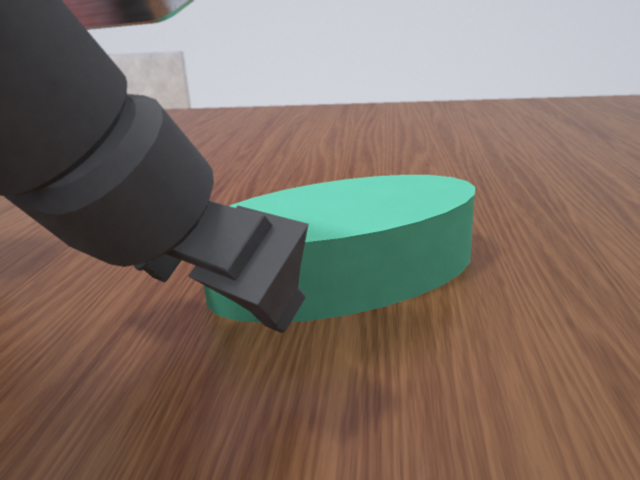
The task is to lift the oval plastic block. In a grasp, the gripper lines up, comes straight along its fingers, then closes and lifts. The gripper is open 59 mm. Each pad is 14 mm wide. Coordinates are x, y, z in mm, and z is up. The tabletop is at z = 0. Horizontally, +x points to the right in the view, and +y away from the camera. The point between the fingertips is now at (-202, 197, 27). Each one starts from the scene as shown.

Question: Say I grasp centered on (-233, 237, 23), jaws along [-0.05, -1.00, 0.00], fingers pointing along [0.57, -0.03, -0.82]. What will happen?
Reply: The fingers miss it, and close on air.

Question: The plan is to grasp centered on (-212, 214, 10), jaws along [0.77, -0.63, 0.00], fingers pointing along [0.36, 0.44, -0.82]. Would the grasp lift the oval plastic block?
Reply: No.
